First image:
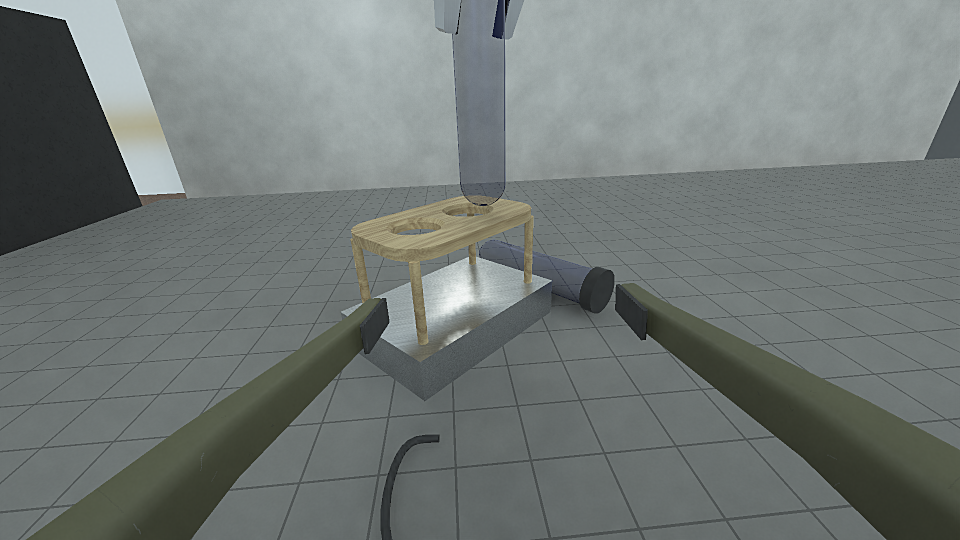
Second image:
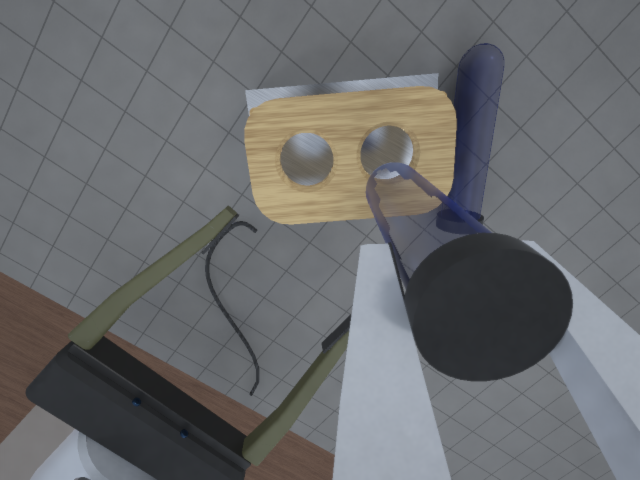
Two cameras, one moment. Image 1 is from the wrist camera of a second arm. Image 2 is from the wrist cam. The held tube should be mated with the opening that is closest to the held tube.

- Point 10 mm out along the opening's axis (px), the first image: (467, 191)
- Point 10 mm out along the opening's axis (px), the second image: (392, 158)
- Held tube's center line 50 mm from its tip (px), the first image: (480, 103)
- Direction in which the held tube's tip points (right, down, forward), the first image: [0.04, 0.91, 0.42]
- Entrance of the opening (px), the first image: (467, 209)

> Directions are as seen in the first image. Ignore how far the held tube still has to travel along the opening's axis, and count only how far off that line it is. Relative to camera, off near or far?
Near

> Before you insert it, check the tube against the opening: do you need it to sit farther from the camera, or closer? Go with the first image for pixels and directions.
Farther

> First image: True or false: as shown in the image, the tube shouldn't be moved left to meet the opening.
False

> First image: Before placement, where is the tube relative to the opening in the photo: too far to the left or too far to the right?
It's too far to the right.
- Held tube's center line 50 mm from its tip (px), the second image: (415, 219)
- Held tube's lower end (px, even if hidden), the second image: (388, 184)
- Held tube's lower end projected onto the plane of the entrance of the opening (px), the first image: (483, 213)
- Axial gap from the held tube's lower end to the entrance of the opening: 4.5 mm
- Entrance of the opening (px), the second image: (388, 154)

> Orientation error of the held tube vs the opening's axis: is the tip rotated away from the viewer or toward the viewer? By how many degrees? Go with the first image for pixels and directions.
0.0°

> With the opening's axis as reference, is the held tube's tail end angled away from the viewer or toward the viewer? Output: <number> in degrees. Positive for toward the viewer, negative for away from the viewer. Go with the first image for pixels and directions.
0.0
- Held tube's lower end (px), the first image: (483, 205)
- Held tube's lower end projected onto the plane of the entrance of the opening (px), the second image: (387, 182)
